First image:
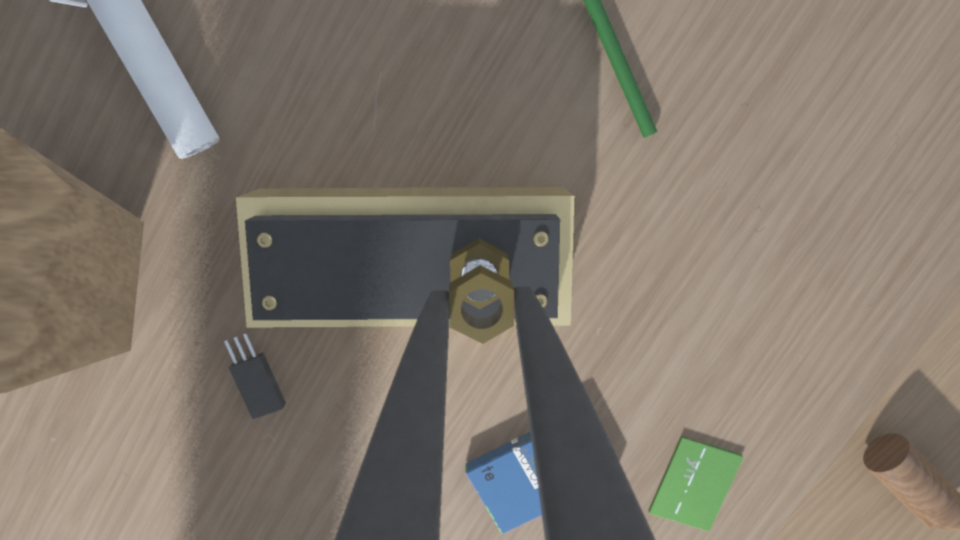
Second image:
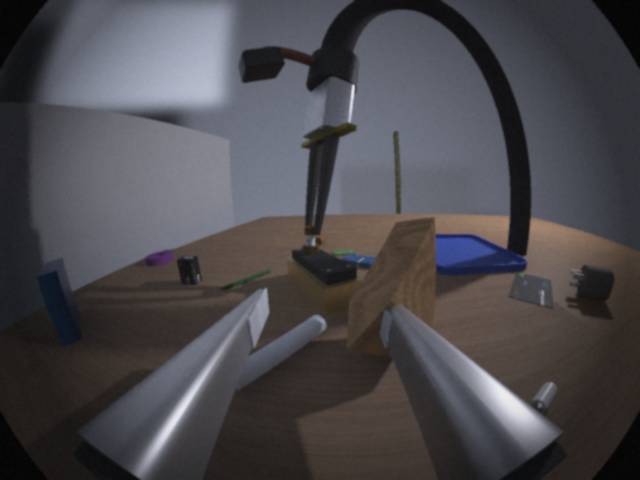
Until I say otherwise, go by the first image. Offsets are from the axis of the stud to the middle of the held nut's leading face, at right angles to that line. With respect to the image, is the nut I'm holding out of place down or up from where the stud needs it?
down

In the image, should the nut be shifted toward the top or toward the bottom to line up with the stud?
Toward the top
